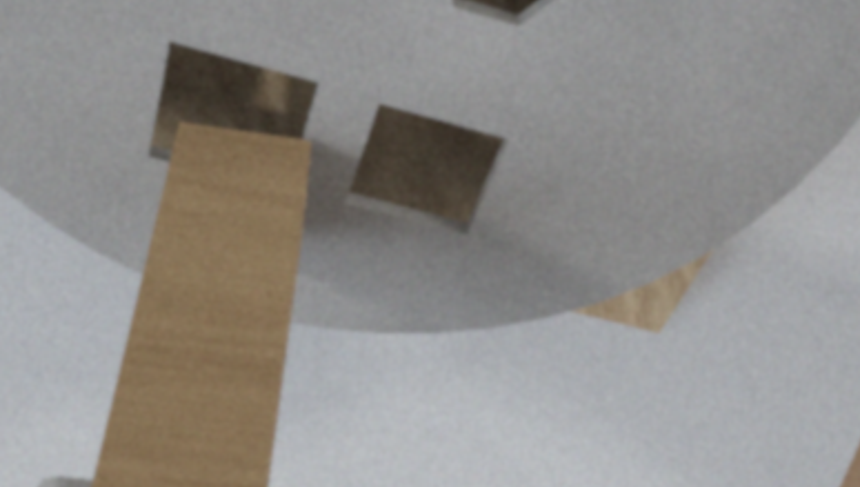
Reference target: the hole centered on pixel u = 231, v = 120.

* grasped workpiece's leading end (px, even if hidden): [243, 179]
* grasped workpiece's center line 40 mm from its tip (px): [199, 420]
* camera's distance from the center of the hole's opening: 16.9 cm
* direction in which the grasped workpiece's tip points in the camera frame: [0.00, -0.76, 0.65]
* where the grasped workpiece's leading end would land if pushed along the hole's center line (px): [244, 178]
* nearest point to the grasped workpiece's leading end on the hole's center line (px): [231, 121]
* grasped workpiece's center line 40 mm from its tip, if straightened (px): [199, 420]
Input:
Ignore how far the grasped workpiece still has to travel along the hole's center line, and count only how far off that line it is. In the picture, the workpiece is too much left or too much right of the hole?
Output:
Too much right
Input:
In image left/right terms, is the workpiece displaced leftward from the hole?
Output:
No
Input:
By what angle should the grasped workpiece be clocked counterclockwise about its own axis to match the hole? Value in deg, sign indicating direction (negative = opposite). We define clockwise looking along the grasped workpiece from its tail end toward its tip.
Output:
-8.7
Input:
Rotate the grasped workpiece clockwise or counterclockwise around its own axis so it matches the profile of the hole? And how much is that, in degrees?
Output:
clockwise, 8.7°
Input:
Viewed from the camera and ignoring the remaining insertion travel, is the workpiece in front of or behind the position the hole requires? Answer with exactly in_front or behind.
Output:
behind
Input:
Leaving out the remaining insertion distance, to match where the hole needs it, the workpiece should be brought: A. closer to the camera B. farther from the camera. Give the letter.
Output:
A
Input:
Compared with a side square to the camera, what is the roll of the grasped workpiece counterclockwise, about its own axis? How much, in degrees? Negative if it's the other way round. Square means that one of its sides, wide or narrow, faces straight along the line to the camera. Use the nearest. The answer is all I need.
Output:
5.6
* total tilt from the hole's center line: 0.0°
